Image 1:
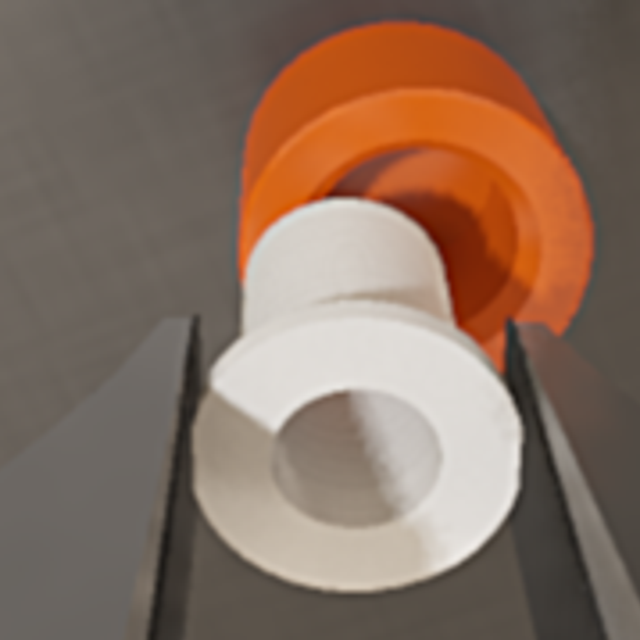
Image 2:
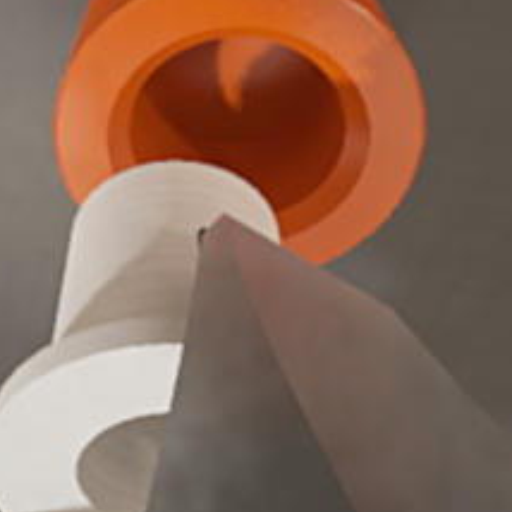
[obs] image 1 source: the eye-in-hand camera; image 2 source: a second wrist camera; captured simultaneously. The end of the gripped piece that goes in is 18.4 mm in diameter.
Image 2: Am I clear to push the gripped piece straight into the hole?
No. Swing the gripped piece's back end 2.4 degrees toward the camera, pivoting on its leading end. Move the gripped piece 6.0 mm right and 5.1 mm toward the camera. Then push it straight in.
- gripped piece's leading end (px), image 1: (344, 287)
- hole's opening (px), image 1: (416, 255)
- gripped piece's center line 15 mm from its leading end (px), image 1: (352, 405)
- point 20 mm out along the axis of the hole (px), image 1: (447, 390)
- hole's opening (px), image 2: (237, 145)
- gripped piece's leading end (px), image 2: (175, 243)
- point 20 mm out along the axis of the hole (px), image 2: (252, 306)
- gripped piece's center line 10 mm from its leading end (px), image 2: (175, 337)
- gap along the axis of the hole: 7.8 mm
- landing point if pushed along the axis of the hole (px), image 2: (177, 189)
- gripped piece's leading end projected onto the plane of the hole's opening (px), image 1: (339, 241)
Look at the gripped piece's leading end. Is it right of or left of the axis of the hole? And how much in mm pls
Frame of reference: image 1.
left, 7.4 mm
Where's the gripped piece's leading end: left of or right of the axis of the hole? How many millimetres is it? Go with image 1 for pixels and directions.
left, 7.4 mm
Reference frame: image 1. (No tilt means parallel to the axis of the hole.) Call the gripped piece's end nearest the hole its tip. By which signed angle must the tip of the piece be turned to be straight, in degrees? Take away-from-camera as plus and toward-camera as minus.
+2.3°
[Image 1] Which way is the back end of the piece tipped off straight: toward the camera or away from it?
The back end is tipped away from the camera.
